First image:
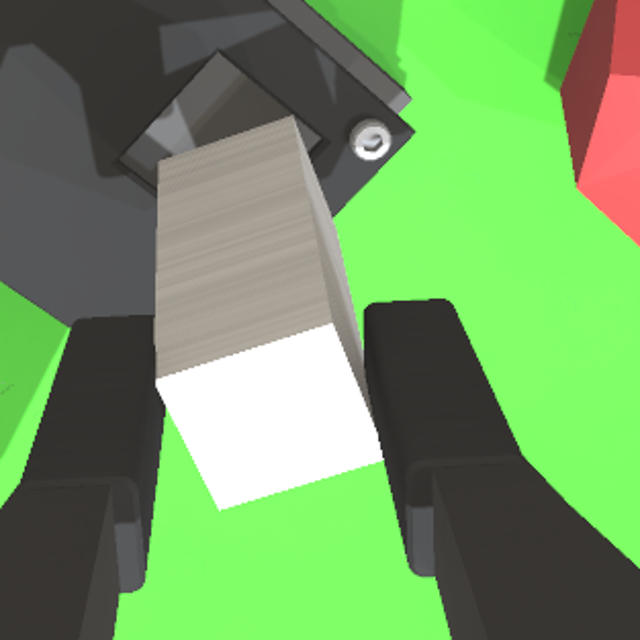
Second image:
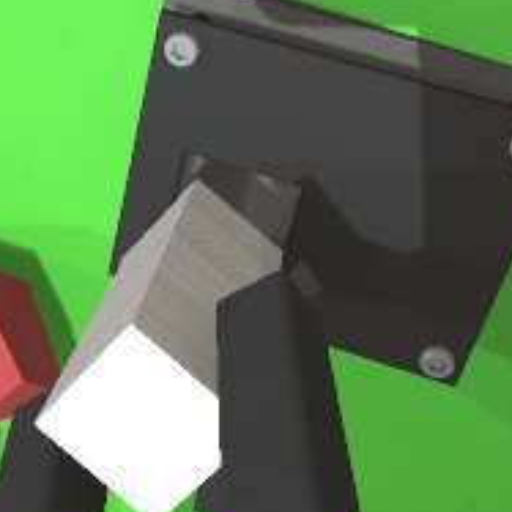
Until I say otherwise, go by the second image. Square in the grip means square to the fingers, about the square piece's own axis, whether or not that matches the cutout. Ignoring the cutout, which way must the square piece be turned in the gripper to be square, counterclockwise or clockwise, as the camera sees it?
It must be turned clockwise in the gripper.

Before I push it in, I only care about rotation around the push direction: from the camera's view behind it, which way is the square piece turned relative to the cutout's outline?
Clockwise

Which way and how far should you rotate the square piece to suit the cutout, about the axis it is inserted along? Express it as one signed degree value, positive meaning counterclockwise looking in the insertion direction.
+26°

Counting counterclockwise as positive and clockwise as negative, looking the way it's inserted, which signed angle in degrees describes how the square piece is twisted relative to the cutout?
-26°

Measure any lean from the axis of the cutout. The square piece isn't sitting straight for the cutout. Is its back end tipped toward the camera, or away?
Toward

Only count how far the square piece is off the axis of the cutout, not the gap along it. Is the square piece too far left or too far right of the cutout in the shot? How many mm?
Left, 3 mm
